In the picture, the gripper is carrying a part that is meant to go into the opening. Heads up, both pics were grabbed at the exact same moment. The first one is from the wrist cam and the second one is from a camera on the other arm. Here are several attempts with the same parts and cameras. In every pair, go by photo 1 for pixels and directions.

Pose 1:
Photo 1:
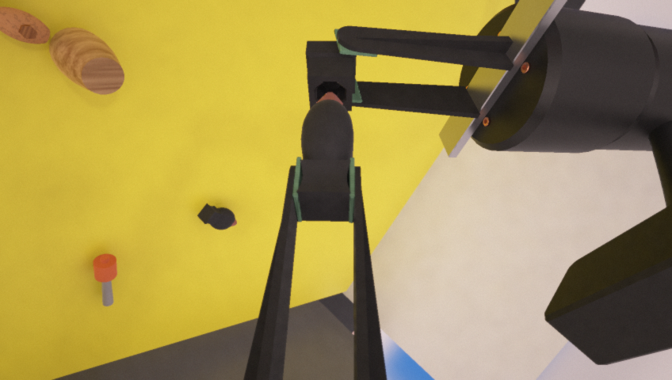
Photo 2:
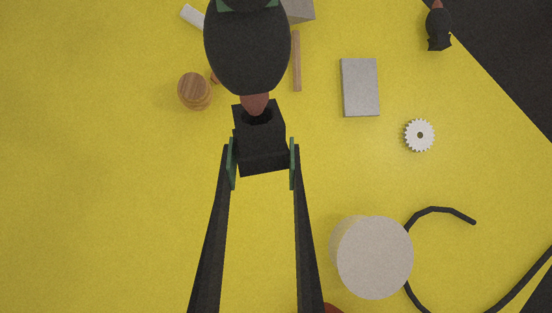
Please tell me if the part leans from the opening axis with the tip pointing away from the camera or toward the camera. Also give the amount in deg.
0°
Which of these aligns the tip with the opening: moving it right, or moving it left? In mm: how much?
right, 0.1 mm
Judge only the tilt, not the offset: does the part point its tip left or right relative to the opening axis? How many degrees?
0°
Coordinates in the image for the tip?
(330, 96)
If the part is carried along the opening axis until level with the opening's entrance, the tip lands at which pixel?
(330, 95)
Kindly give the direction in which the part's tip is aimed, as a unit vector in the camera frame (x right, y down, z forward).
[0.02, -0.82, 0.57]

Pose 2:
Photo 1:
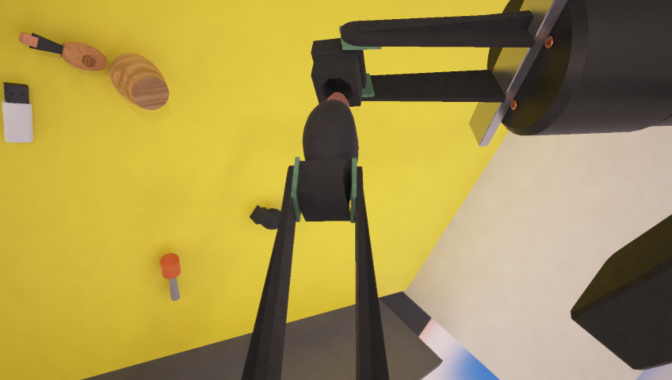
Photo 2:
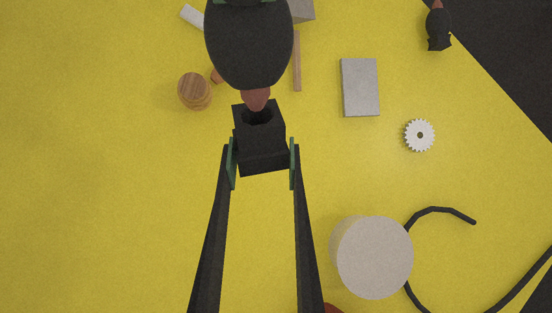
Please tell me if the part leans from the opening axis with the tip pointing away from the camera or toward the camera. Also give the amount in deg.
0°
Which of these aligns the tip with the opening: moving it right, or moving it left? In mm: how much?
left, 0.8 mm
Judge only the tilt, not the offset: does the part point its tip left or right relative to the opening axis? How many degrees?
0°
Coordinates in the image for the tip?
(337, 96)
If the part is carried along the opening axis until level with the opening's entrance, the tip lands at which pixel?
(338, 91)
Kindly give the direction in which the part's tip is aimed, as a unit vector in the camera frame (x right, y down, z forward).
[0.09, -0.82, 0.57]

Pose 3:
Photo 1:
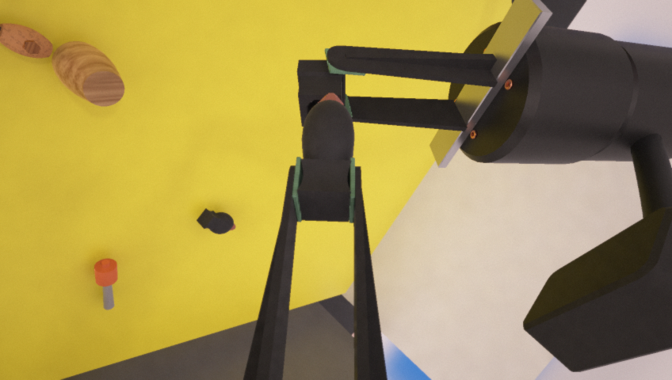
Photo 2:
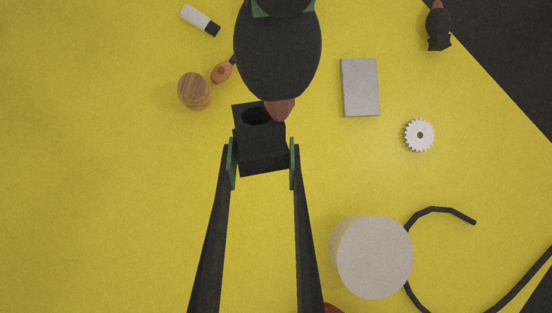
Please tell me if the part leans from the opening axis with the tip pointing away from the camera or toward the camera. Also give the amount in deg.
0°
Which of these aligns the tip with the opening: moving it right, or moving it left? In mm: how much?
left, 4.2 mm
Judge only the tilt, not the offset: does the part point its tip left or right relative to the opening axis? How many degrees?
0°
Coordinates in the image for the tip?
(331, 97)
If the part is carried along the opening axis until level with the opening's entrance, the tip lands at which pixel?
(331, 97)
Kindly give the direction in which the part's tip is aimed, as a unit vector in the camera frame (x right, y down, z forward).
[0.03, -0.81, 0.58]
